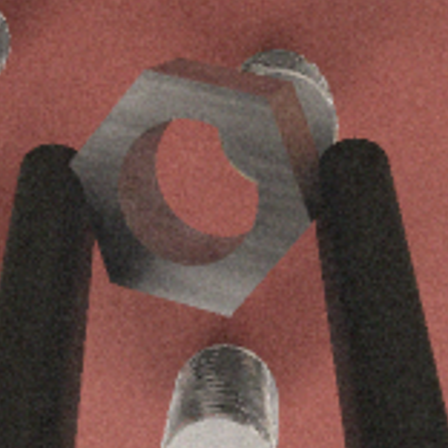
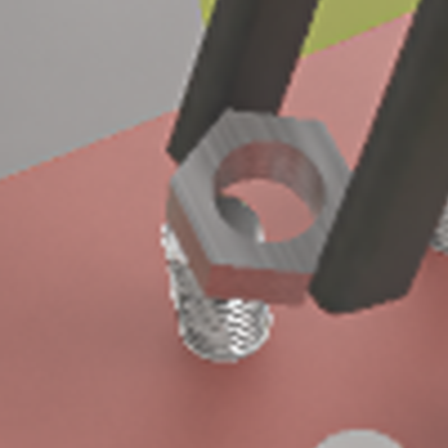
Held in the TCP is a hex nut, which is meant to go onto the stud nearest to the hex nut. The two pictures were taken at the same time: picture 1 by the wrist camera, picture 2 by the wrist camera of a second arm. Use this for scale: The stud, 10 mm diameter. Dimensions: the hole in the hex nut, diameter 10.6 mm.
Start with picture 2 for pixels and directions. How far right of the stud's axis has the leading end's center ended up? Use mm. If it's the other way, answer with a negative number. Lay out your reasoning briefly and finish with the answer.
Leading end at (259, 228), stud at (212, 229)
Gap along the axis ≈ 3.0 mm
Pushed straight on, it lands at (261, 245)
Its miss has a component of 46.9 px right
Scale that way ≈ 10.17 px/mm
Offset = 46.9 / 10.17 = 4.6 mm
Final answer: +4.6

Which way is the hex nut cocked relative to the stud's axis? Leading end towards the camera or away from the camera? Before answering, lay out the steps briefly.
If it were straight, the hex nut would be seen about 35° from end-on
It's seen about 25° from end-on
Its back end leans 35 - 25 = 10° towards the camera, so its leading end points away from the camera
Final answer: Away

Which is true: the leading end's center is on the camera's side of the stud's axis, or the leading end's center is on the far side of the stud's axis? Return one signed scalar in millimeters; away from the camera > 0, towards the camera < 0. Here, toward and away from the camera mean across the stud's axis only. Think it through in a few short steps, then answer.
Leading end at (259, 228), stud at (212, 229)
Gap along the axis ≈ 3.0 mm
Pushed straight on, it lands at (261, 245)
Its miss has a component of 21.3 px towards the camera
Scale that way ≈ 8.23 px/mm
Offset = 21.3 / 8.23 = 2.6 mm
Final answer: -2.6

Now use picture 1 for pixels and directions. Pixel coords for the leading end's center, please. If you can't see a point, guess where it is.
(219, 169)

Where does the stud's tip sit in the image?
(277, 129)

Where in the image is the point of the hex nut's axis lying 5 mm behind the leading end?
(200, 182)

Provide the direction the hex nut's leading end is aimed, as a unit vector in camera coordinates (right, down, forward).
[0.32, -0.04, 0.95]

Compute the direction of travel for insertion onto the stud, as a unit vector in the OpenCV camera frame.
[0.09, -0.03, 1.00]

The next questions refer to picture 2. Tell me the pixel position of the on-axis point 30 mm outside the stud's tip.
(185, 31)

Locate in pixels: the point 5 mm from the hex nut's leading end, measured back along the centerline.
(264, 206)

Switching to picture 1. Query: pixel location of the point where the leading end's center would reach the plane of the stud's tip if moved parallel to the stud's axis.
(221, 162)
